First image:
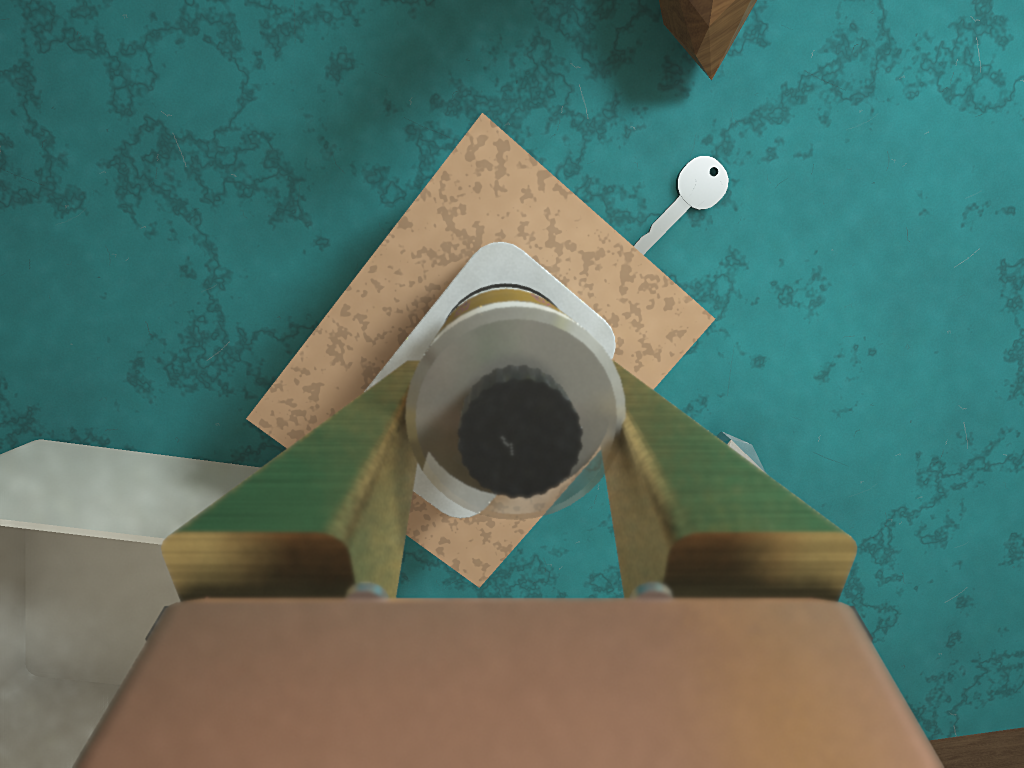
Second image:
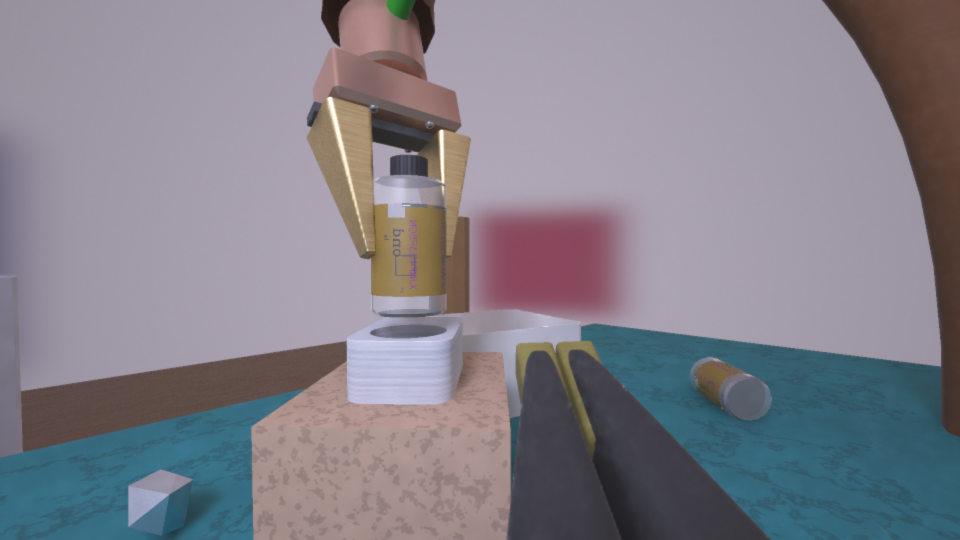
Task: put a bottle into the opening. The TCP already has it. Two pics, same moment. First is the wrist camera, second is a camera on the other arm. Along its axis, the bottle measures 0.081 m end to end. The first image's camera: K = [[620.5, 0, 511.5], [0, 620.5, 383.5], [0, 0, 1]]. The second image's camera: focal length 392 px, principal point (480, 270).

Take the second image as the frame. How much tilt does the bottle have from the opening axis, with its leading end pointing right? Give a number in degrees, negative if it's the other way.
0
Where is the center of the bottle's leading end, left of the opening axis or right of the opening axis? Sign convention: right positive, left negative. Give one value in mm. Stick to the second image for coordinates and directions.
0.3
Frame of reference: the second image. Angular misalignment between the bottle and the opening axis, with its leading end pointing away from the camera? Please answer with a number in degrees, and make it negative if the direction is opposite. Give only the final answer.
0
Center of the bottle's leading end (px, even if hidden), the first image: (505, 356)
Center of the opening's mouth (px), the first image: (505, 351)
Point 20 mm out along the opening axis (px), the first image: (508, 362)
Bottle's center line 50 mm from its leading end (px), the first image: (512, 395)
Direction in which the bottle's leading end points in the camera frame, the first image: [-0.04, -0.20, 0.98]
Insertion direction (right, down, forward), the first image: [-0.04, -0.20, 0.98]
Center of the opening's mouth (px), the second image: (409, 330)
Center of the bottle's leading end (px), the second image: (409, 312)
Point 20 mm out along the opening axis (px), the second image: (408, 293)
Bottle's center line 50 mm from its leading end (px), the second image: (409, 218)
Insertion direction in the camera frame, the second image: [0.00, 1.00, 0.03]
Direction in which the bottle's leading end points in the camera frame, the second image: [0.00, 1.00, 0.02]
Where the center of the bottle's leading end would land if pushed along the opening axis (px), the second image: (409, 330)
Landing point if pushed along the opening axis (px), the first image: (504, 351)
